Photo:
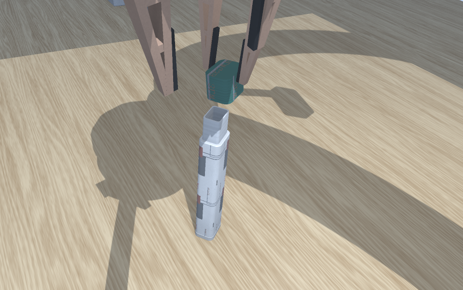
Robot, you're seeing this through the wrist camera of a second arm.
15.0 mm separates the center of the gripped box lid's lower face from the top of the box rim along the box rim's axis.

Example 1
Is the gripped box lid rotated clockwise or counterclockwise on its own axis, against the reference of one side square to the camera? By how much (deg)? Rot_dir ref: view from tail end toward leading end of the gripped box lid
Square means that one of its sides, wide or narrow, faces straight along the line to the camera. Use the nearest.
31° clockwise
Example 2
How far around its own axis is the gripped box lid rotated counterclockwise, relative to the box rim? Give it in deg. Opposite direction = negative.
-7
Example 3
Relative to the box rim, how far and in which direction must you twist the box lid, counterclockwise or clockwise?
Twist it 7° counterclockwise.
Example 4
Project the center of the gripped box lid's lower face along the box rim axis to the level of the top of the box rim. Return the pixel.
[224, 111]
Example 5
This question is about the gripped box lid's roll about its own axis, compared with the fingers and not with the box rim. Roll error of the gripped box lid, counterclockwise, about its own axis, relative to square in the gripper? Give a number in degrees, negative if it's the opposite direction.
3
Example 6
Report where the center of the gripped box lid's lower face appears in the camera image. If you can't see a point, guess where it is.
[225, 93]
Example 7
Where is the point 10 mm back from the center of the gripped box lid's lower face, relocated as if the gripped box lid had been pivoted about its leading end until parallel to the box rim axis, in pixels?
[226, 81]
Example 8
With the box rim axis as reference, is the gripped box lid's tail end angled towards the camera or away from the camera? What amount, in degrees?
2° towards
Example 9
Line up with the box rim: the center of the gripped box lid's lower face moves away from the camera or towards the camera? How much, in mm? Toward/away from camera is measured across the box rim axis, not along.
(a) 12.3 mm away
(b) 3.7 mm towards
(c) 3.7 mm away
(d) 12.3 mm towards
b
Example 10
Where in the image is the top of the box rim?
[216, 113]
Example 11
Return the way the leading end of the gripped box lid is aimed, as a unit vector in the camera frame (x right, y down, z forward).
[0.02, 0.77, 0.64]
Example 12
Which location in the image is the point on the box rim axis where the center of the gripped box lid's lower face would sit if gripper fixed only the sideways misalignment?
[217, 95]
